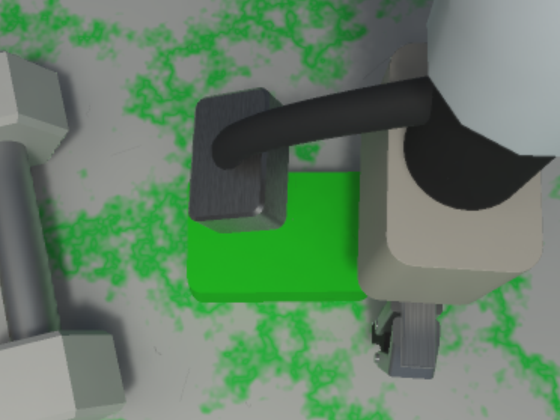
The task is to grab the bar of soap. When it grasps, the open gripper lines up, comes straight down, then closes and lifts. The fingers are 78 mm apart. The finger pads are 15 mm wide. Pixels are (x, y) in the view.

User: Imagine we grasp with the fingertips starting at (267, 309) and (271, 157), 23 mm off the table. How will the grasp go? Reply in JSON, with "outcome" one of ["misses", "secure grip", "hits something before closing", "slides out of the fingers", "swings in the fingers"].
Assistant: {"outcome": "secure grip"}
